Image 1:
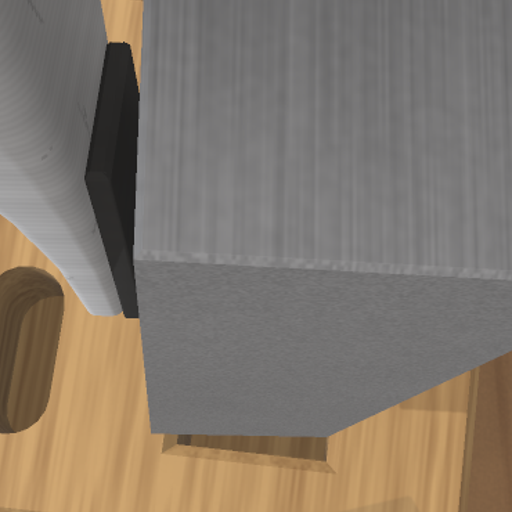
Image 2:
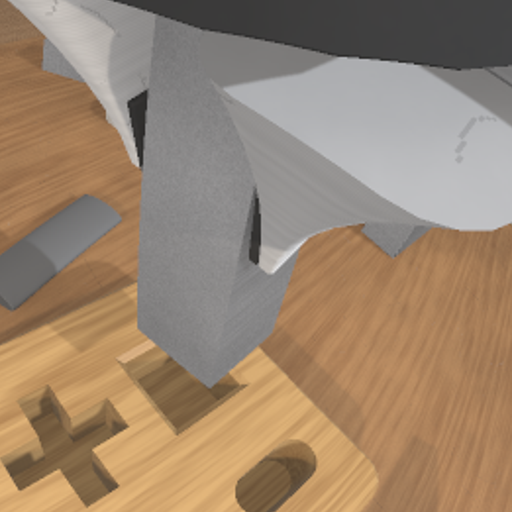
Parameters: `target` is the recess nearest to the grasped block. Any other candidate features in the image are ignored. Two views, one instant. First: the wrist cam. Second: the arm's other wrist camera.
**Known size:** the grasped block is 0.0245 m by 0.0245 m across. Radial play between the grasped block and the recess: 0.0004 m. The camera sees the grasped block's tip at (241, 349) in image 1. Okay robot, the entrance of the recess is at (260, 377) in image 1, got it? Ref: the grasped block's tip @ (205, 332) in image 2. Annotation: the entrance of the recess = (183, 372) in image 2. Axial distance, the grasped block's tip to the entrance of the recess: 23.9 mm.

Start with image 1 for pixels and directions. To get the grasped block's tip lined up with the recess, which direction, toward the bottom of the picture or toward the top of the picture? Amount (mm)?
0.1 mm down
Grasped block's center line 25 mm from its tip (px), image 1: (261, 309)
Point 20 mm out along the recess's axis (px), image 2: (197, 336)
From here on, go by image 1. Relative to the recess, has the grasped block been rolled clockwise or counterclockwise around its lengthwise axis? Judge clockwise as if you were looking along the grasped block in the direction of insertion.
Counterclockwise
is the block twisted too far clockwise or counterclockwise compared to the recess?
counterclockwise
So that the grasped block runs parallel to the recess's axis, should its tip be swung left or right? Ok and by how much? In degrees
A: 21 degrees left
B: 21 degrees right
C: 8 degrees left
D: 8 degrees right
D
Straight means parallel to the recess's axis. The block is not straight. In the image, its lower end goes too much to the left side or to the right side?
left
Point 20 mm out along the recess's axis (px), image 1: (255, 355)
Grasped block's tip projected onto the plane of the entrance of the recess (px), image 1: (249, 376)
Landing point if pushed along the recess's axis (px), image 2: (187, 376)
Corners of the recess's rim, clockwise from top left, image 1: (196, 295), (343, 313), (326, 460), (175, 443)
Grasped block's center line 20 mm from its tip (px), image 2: (215, 274)
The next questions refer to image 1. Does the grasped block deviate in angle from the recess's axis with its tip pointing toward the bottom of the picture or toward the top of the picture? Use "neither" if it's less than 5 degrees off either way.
neither
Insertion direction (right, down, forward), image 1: [-0.04, 0.16, 0.99]
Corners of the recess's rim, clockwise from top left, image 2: (124, 360), (189, 324), (241, 382), (177, 426)
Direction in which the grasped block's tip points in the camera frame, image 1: [-0.18, 0.15, 0.97]
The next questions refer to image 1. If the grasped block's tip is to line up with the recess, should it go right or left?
Right
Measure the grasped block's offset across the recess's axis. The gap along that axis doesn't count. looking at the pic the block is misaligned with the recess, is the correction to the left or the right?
to the right
